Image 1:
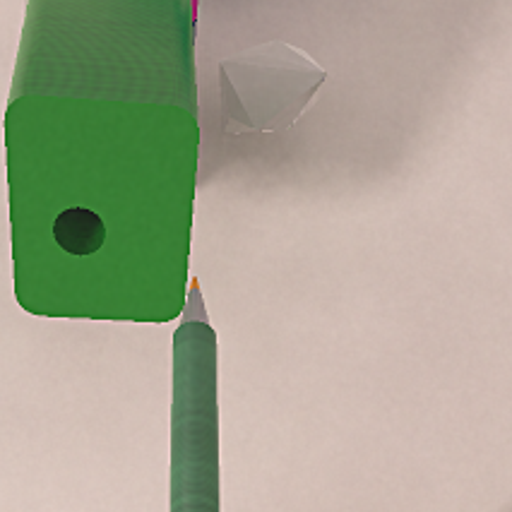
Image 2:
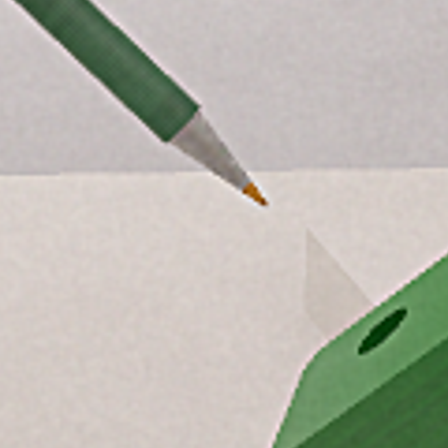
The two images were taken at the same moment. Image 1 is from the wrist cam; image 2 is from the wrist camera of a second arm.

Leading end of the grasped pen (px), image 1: (194, 278)
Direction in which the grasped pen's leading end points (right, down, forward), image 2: [0.71, 0.67, 0.22]
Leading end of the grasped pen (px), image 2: (266, 205)
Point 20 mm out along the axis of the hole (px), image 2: (298, 242)
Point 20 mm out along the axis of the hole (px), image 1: (74, 288)
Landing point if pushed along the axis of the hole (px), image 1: (190, 187)

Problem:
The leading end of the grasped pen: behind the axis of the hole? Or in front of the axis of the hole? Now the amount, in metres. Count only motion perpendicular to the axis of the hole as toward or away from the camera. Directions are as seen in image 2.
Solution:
In front, 0.0245 m

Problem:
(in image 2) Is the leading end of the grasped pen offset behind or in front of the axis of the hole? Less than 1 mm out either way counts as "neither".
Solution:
In front
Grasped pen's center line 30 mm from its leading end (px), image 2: (111, 57)

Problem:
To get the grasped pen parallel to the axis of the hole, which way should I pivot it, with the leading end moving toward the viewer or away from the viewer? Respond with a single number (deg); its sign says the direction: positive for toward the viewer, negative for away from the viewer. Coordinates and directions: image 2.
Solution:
-2.6
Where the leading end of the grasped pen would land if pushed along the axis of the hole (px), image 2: (413, 359)
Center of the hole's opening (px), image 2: (382, 330)
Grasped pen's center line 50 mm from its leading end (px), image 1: (194, 488)
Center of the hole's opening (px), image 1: (79, 231)

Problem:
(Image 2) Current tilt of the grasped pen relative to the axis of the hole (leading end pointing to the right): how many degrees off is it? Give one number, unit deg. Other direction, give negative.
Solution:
2.7
